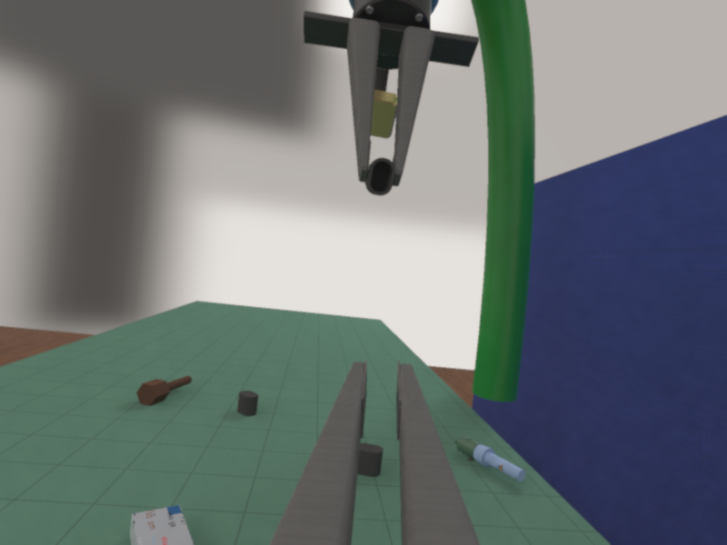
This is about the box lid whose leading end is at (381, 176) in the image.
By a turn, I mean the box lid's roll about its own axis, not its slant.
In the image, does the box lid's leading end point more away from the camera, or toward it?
Toward
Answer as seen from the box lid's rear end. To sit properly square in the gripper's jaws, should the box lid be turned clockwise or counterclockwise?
Clockwise
